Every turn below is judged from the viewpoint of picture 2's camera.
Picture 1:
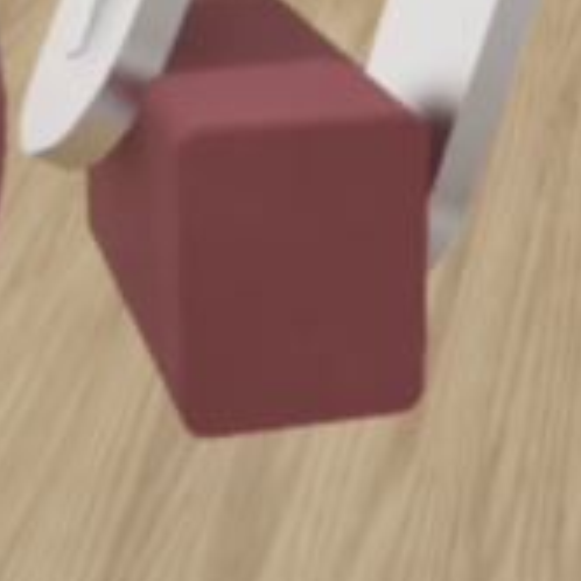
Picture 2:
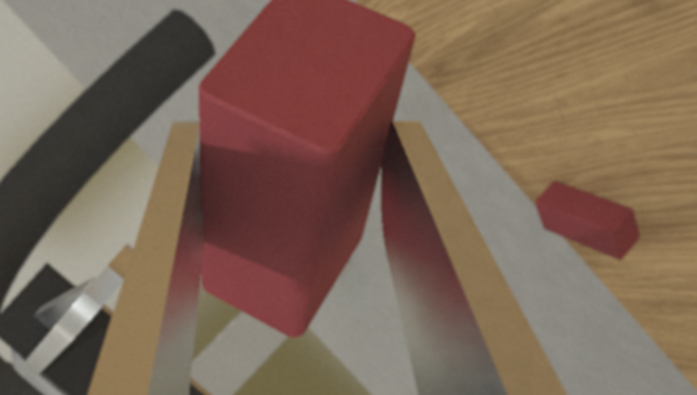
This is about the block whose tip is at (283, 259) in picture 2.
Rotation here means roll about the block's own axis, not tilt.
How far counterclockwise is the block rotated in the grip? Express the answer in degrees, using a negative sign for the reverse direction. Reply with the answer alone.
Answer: -30
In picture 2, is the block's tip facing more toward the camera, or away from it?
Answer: away
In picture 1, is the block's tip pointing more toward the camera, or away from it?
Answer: toward
